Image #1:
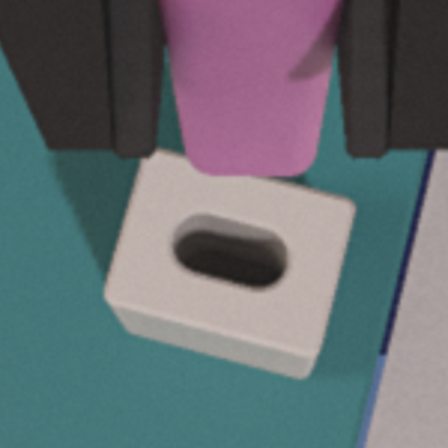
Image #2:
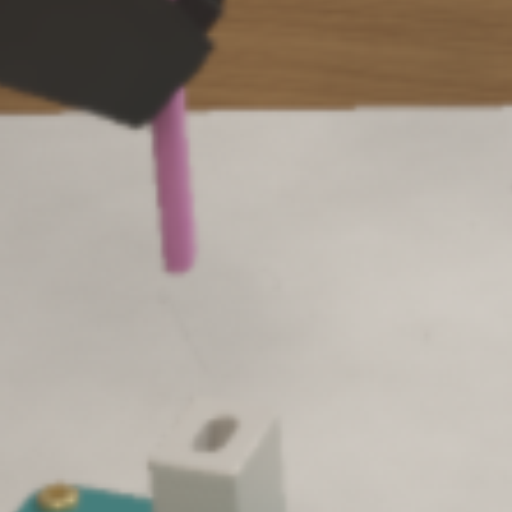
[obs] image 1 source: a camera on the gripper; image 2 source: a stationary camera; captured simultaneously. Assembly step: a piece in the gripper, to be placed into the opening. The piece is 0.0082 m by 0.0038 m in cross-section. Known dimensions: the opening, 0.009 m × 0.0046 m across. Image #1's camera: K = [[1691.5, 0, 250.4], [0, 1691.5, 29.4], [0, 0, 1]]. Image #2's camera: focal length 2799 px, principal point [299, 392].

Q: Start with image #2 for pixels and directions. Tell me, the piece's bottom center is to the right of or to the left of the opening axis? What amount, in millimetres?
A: 2.3 mm left
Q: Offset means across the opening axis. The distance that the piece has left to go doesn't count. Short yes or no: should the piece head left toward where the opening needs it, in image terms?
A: No
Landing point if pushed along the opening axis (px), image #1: [250, 215]
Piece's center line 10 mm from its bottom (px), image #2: [174, 189]
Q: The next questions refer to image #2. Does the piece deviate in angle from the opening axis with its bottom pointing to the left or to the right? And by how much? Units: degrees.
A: 0°
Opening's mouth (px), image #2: [213, 433]
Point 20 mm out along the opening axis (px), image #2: [202, 301]
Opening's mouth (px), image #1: [230, 249]
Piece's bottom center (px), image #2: [180, 258]
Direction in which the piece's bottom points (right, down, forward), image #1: [0.00, 0.27, 0.96]
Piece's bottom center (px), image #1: [250, 146]
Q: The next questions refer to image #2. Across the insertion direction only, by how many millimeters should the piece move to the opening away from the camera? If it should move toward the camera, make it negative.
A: -2.0 mm
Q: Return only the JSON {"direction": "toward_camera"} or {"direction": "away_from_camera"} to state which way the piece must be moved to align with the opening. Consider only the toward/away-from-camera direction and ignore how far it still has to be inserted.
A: {"direction": "toward_camera"}
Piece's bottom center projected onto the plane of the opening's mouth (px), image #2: [195, 426]
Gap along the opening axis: 25.4 mm
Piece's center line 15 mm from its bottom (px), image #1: [250, 88]
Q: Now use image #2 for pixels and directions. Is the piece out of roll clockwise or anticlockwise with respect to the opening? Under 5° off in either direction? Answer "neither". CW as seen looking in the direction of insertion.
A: Anticlockwise
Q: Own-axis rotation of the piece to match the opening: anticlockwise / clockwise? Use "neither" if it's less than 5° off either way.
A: Clockwise
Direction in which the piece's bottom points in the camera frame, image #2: [0.06, 0.85, 0.53]
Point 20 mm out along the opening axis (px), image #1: [226, 204]
